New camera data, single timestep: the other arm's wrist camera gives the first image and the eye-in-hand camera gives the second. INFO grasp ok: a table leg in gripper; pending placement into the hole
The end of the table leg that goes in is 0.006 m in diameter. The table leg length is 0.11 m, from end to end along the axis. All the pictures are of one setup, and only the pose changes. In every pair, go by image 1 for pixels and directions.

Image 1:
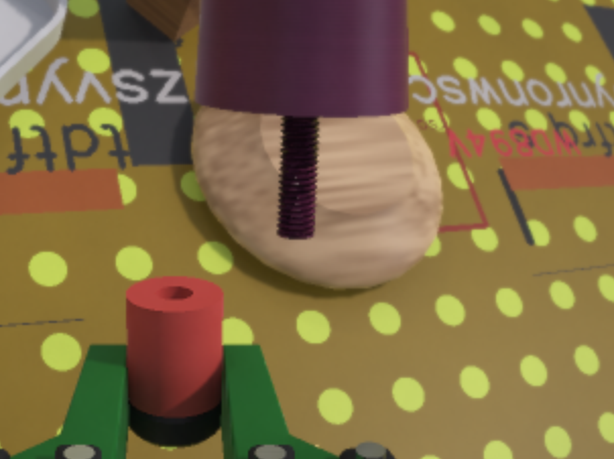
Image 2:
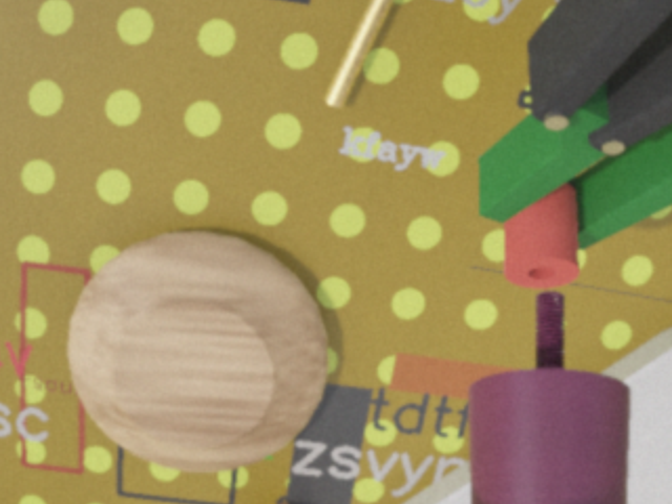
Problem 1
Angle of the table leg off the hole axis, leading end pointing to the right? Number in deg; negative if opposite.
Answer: -1

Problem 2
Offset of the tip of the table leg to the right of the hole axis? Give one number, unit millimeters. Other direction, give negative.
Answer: 20
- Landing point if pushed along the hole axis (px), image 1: [290, 348]
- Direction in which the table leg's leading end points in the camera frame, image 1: [-0.01, 0.97, 0.24]
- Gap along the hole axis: 19 mm

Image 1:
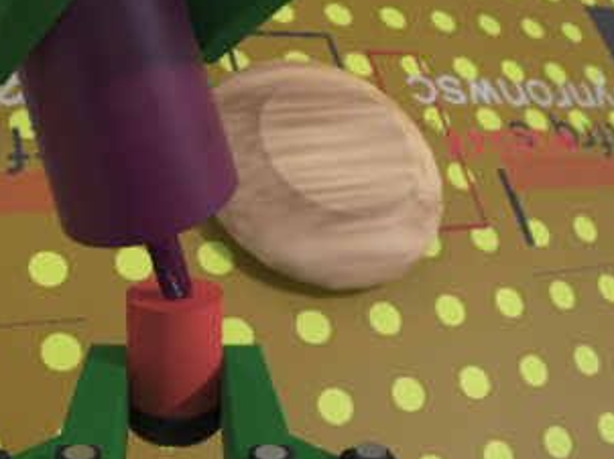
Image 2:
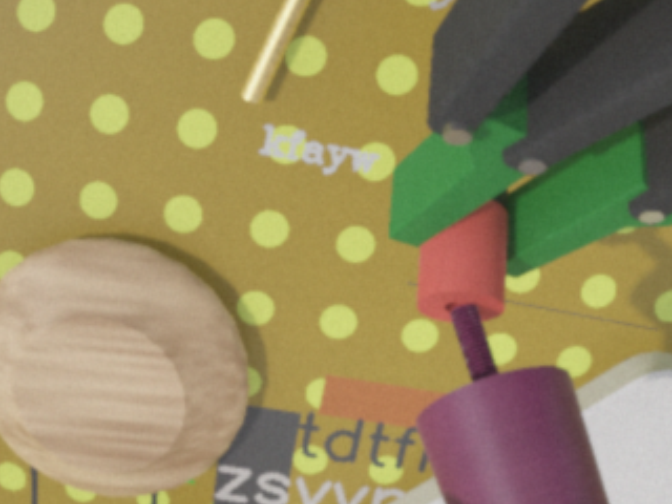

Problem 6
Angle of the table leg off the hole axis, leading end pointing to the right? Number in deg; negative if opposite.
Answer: 14

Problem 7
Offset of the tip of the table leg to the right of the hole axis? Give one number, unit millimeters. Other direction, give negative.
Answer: 1
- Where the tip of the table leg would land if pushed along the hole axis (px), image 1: [177, 296]
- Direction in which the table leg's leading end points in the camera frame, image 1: [0.25, 0.85, 0.47]
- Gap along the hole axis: 1 mm

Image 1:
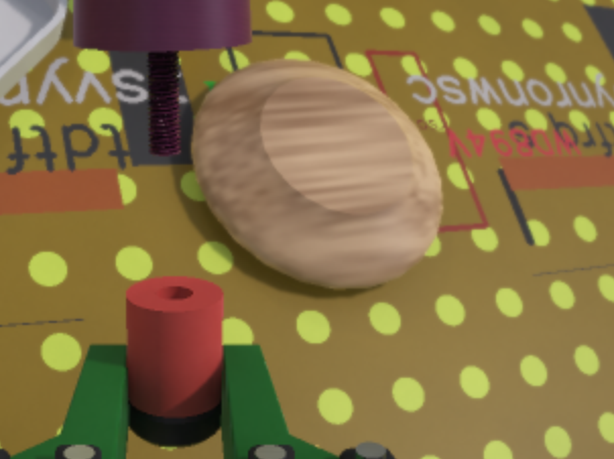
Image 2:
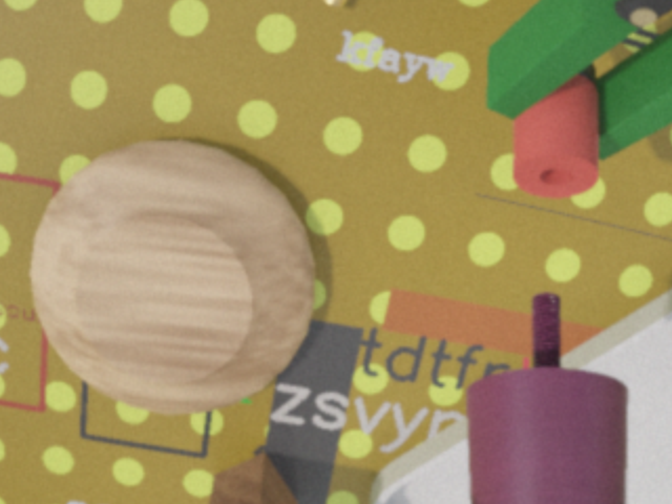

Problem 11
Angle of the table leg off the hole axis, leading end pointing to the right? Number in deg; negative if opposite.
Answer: 1

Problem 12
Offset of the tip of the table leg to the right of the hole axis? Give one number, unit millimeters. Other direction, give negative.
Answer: -2
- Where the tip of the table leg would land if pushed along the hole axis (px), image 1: [165, 283]
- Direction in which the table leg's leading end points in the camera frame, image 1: [0.02, 0.96, 0.28]
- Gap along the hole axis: 25 mm
